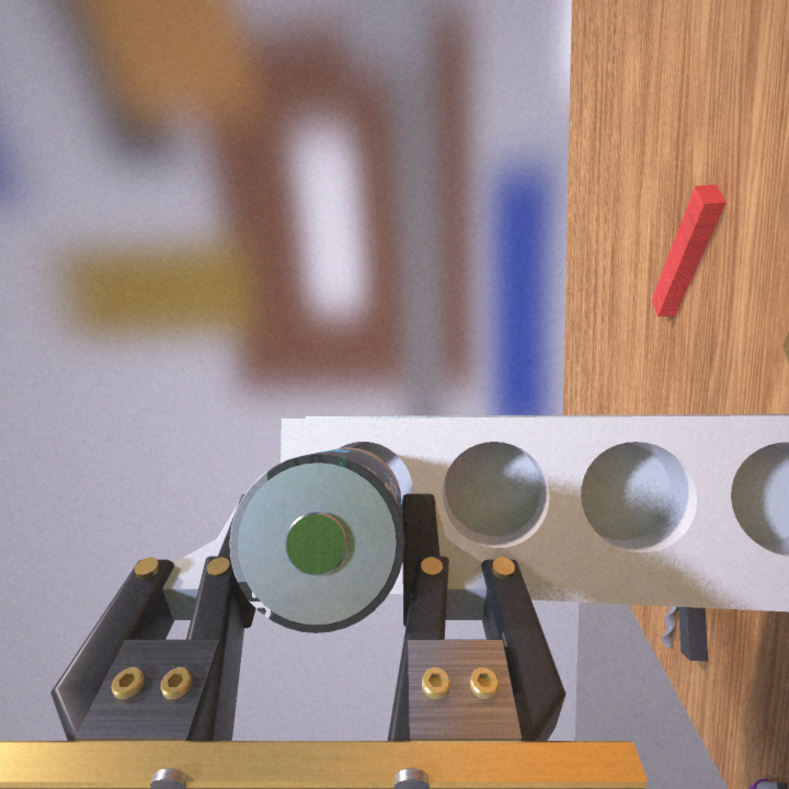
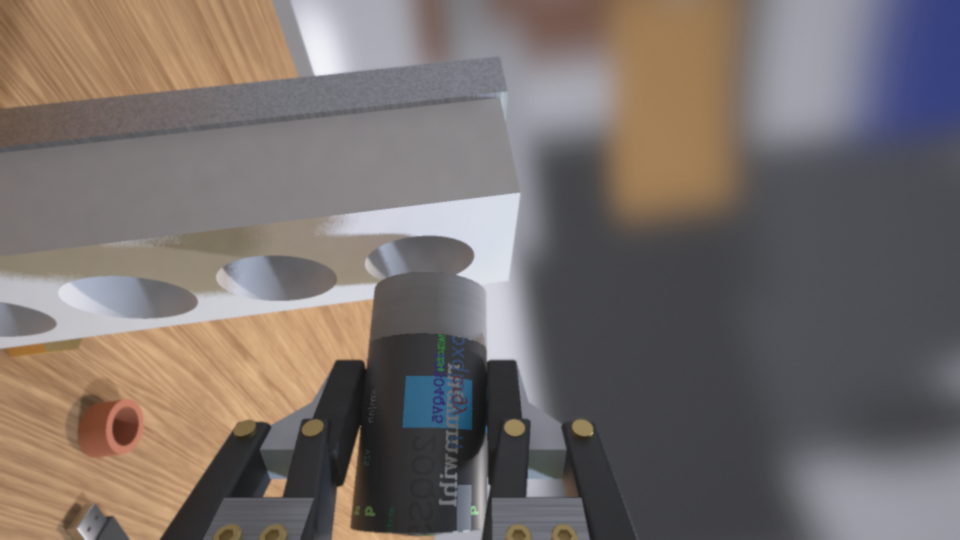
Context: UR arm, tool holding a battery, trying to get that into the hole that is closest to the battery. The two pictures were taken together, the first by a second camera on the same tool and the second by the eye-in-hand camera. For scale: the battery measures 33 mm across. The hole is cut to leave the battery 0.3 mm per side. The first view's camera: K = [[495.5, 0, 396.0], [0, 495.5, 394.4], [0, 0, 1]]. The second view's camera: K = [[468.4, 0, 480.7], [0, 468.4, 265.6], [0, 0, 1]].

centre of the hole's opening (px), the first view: (362, 492)
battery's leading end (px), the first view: (348, 501)
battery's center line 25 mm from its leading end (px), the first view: (339, 513)
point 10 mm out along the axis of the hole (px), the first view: (356, 495)
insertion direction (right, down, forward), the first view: [0.14, 0.09, 0.99]
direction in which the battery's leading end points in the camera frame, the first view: [0.00, 0.08, 1.00]
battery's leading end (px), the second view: (431, 293)
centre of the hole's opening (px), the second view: (420, 262)
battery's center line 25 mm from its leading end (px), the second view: (426, 378)
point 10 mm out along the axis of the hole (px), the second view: (423, 291)
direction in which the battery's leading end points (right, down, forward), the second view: [0.00, -0.91, 0.42]
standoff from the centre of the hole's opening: 11.3 mm
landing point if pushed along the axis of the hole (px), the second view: (427, 259)
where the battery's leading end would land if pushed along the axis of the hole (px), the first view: (356, 496)
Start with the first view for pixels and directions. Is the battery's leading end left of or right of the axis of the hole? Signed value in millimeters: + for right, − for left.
-2.2
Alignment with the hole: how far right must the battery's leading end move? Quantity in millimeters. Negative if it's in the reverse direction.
+2.2
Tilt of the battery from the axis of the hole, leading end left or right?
left
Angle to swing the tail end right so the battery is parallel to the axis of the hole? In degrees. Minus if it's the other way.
-8
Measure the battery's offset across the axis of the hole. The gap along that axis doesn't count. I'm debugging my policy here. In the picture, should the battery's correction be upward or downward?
Upward
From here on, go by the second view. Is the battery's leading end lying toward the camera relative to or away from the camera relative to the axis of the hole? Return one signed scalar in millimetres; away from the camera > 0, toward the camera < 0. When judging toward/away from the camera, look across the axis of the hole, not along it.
-1.6
